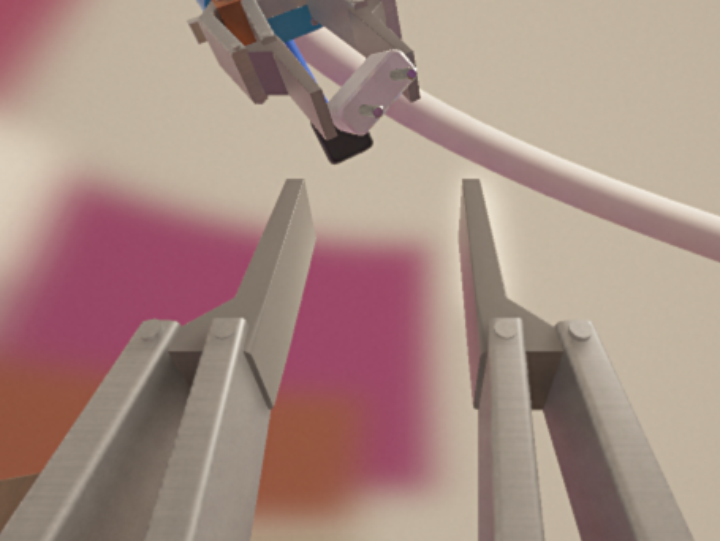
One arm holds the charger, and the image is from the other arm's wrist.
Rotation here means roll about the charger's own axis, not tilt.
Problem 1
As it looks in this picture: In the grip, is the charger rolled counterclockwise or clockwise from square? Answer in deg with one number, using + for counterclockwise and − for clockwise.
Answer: 23.7
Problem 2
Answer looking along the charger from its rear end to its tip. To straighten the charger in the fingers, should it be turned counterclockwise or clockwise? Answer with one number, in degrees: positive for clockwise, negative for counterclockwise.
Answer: -23.7
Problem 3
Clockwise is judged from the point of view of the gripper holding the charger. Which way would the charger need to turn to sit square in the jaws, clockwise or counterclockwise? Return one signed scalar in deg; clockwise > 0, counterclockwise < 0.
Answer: -23.7
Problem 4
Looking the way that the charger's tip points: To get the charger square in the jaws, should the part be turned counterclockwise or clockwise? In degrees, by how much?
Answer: Counterclockwise, 23.7 degrees
